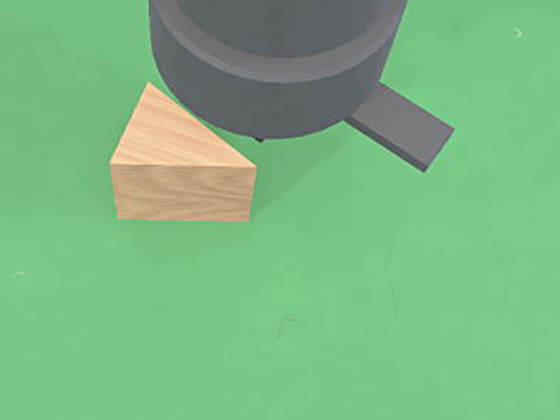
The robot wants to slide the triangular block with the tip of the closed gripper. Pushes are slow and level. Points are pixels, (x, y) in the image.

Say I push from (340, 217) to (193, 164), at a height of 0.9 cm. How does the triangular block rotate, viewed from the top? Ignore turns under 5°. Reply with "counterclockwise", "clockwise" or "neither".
neither
